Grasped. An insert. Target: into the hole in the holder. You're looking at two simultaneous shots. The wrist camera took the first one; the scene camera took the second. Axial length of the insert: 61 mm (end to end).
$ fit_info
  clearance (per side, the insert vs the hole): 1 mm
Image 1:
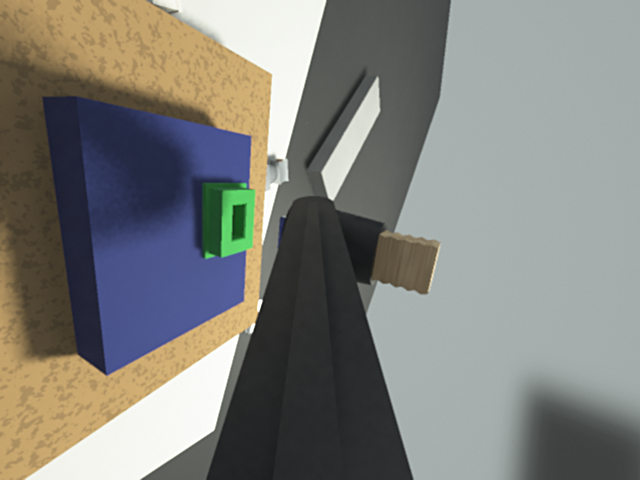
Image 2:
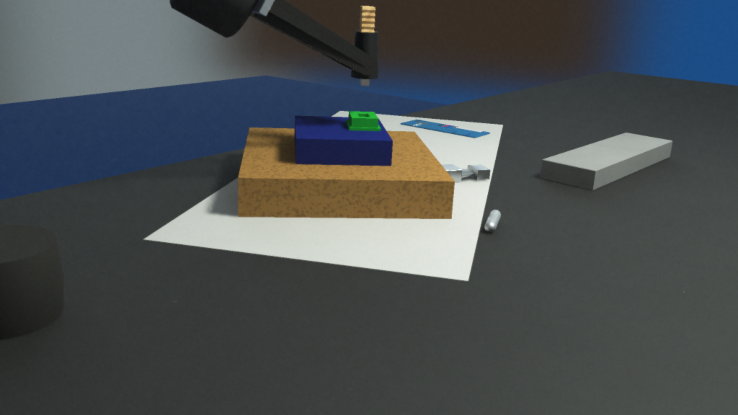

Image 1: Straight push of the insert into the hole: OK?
Yes. It's lined up and straight, so slide it straight in.
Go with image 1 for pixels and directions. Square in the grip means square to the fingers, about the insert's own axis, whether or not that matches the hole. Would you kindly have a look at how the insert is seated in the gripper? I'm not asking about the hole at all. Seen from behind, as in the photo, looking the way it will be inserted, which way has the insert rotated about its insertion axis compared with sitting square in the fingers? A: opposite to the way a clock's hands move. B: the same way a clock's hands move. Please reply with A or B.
B
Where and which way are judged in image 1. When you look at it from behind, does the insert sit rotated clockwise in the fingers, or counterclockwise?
clockwise
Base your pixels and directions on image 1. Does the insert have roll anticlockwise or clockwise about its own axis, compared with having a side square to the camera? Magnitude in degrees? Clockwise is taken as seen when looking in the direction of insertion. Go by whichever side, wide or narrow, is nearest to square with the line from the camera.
16 degrees anticlockwise
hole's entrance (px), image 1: (239, 222)
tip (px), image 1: (282, 232)
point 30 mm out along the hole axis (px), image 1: (293, 235)
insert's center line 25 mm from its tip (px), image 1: (335, 244)
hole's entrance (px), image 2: (363, 114)
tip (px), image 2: (364, 84)
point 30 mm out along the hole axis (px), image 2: (365, 78)
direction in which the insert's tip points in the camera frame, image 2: [-0.05, 0.95, 0.30]
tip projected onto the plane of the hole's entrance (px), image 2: (362, 114)
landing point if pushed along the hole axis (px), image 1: (238, 221)
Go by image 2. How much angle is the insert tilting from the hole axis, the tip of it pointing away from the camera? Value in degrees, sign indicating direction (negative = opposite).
0
